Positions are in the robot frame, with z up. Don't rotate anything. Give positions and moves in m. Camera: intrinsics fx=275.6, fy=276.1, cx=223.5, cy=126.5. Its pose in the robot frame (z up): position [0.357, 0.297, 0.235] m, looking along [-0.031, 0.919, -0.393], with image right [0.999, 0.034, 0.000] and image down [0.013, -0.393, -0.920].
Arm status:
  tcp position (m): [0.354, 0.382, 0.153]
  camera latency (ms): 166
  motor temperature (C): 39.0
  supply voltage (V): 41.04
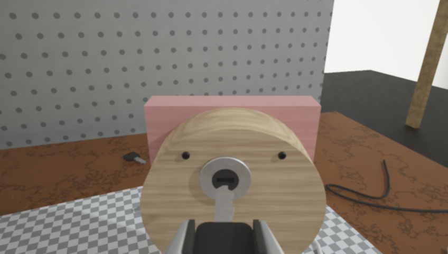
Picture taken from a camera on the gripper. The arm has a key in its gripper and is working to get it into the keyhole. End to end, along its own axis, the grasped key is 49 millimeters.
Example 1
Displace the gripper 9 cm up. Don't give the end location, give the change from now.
[0.000, 0.000, 0.090]
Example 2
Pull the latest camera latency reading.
166 ms
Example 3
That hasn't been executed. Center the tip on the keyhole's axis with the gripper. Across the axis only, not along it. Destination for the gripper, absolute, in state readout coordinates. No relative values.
[0.354, 0.382, 0.151]
